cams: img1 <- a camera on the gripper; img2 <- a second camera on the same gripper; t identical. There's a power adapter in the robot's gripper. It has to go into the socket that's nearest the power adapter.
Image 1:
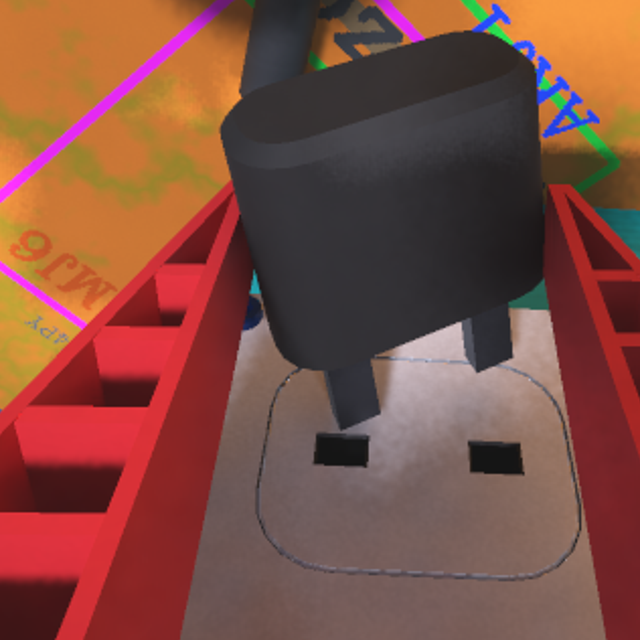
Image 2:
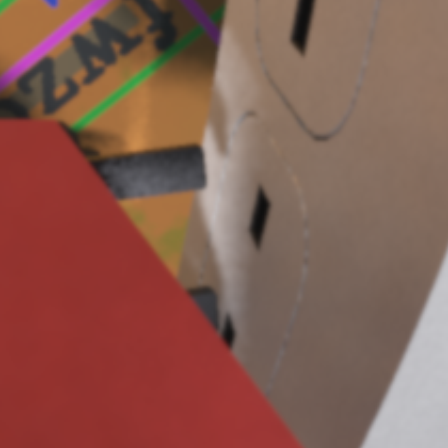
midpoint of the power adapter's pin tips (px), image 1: [424, 386]
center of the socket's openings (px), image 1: [418, 453]
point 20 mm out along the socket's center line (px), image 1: [430, 351]
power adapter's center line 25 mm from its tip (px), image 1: [405, 257]
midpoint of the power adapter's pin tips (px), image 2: [210, 238]
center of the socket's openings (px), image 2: [242, 283]
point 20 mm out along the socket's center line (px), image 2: [101, 282]
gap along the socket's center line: 0.003 m
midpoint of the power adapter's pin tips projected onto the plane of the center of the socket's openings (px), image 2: [227, 238]
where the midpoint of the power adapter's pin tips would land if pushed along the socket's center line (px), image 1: [423, 398]

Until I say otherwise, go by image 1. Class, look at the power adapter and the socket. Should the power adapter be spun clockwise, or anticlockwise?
clockwise

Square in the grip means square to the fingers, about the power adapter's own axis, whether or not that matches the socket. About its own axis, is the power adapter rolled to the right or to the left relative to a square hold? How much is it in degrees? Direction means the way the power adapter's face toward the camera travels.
23° right

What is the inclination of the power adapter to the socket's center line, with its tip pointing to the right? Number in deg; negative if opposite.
11

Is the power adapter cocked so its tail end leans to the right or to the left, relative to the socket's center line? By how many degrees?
11° left

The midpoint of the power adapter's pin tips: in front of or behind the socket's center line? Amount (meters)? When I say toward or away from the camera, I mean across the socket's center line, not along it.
0.010 m behind

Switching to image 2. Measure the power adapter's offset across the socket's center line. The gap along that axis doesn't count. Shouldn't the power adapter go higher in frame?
No

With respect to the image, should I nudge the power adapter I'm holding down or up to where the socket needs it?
down
